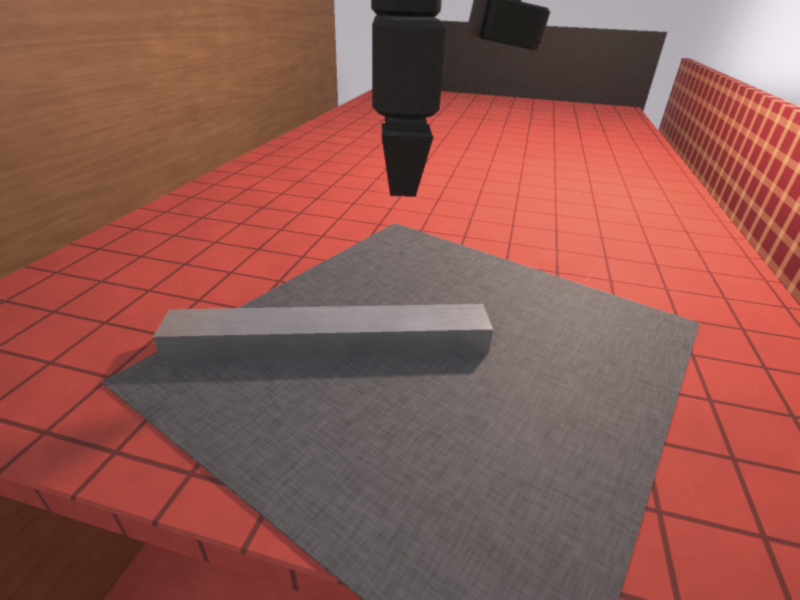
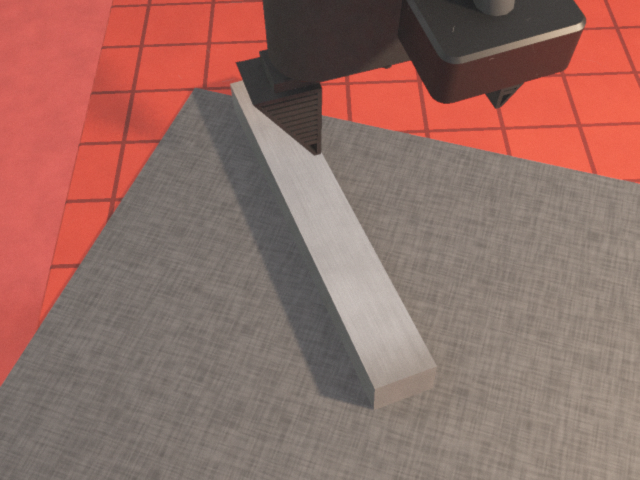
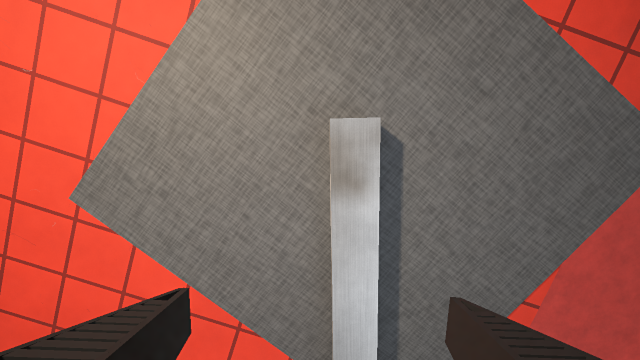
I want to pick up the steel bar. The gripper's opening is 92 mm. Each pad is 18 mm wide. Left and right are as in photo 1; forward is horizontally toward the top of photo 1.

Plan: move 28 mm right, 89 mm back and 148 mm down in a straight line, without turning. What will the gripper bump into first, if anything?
The steel bar
